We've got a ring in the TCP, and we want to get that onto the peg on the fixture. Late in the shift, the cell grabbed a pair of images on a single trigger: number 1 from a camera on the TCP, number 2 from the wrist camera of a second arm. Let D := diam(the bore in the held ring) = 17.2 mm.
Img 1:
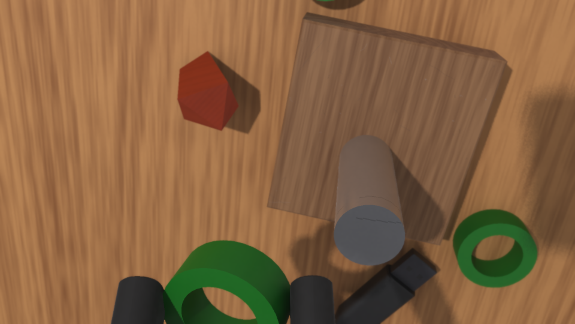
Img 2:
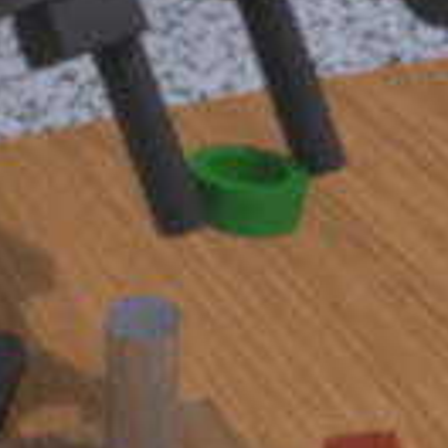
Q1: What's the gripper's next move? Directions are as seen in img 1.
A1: Swing the ring's rear end 8 degrees to the right and 3 degrees nearer to the camera, pivoting on its leading end. Move the ring 28.3 mm to the right and 11.6 mm nearer to the camera. Then slide it straight on.
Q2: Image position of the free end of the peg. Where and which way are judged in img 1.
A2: (369, 235)
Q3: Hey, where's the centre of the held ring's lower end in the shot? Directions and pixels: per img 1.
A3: (236, 289)
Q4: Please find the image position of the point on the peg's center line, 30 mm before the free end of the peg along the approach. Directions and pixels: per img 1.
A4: (373, 322)
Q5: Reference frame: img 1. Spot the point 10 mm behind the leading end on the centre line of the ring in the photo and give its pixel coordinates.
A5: (219, 319)
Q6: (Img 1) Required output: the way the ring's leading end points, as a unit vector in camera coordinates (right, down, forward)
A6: [0.27, -0.41, 0.87]
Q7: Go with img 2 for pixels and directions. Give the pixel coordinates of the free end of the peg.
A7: (143, 317)
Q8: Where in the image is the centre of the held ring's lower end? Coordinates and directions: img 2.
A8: (241, 212)
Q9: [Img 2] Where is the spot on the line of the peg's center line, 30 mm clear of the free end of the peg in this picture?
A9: (145, 194)
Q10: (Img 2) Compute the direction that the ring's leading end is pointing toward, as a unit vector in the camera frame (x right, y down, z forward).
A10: [-0.10, 0.83, 0.55]
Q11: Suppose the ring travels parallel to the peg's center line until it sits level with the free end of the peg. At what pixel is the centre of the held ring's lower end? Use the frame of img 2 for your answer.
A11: (238, 262)
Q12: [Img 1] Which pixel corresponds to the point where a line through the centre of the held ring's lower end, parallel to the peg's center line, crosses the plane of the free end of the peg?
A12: (247, 256)
